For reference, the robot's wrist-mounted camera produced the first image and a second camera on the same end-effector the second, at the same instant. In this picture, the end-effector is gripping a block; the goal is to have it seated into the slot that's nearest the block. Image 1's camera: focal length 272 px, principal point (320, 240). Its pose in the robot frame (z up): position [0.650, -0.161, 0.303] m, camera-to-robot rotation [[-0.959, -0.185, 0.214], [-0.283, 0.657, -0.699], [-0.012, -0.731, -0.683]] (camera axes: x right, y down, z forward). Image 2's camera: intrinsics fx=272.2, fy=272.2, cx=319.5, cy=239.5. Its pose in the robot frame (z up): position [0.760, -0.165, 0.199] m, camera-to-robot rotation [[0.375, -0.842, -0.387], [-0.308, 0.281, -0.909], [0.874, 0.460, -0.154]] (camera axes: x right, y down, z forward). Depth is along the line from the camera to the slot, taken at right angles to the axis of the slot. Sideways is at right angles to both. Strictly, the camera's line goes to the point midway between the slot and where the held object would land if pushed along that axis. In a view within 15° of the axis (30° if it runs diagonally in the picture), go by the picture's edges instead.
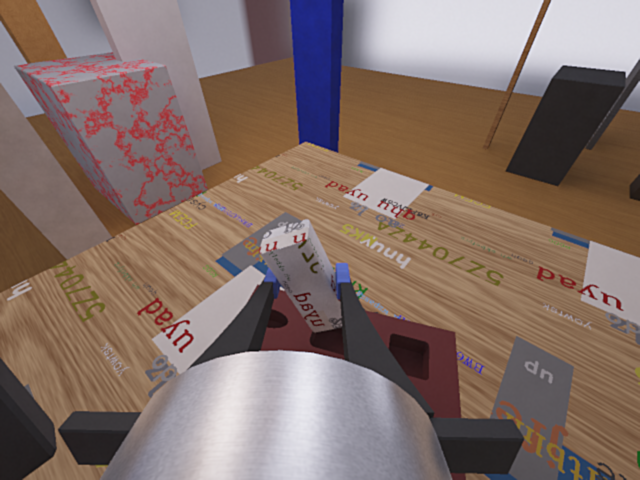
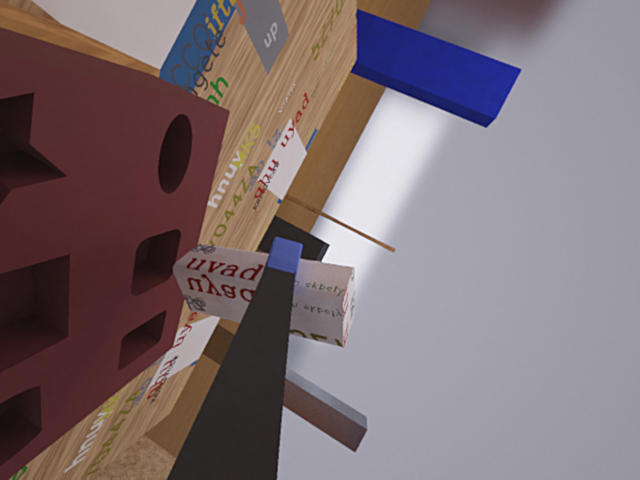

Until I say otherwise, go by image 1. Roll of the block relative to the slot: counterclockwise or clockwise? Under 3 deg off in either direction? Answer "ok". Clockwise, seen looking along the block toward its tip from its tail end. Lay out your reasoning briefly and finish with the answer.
Across its tip, its midline runs from (312, 320) to (351, 312)
Matched to the slot, that would run from (313, 315) to (350, 317)
So it's rolled about 15° counterclockwise
So: Counterclockwise
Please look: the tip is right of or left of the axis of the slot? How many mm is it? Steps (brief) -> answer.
Tip at (331, 316), slot at (334, 335)
Gap along the axis ≈ 21.4 mm
Pushed straight in, it lands at (330, 332)
Its miss has a component of 3.2 px left
Scale that way ≈ 1.36 px/mm
Offset = 3.2 / 1.36 = 2.4 mm
So: Left, 2.4 mm
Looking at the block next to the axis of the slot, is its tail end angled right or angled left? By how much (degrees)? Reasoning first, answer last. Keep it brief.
Tip at (331, 316)
50 mm back along its center line: (302, 266)
If it were straight, that would be at (332, 268)
The difference has a component of 31.3 px left
At about 1.74 px/mm, that's 31.3 / 1.74 = 18.0 mm
Its tail end leans asin(18.0 / 50) = 21° that way, so its tip points right
So: Left, 21 deg
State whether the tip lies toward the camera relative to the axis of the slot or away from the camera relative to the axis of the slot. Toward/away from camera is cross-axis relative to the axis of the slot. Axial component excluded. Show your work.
Image 1: tip at (331, 316), slot at (334, 335)
Image 2: tip at (196, 277), slot at (157, 262)
Let g be the gap along the axis, d the offset away from image 1's camera, and s the offset to the right in image 1
s ≈ -2.3 mm
In image 1 it looks 12.1 mm out along the axis: 0.46 g + 0.89 d + 0.01 s = 12.1
In image 2 it looks 17.6 mm out along the axis: 0.84 g + 0.3 d + 0.46 s = 17.6
Solving: g = 21.3 mm, d = 2.6 mm
So: Away
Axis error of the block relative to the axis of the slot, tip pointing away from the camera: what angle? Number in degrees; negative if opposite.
-4
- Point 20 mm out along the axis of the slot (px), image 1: (334, 321)
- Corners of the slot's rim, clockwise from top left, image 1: (317, 315), (359, 326), (352, 357), (307, 345)
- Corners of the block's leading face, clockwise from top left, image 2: (170, 266), (202, 241), (217, 285), (191, 313)
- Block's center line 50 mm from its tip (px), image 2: (294, 296)
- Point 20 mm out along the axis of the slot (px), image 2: (190, 282)
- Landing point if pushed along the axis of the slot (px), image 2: (161, 255)
